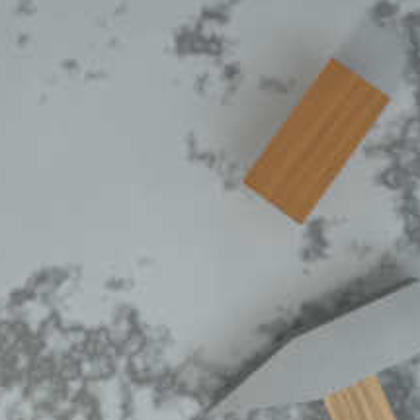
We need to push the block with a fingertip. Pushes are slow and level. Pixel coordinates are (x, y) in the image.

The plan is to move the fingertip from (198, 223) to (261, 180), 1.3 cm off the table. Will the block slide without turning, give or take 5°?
Yes.
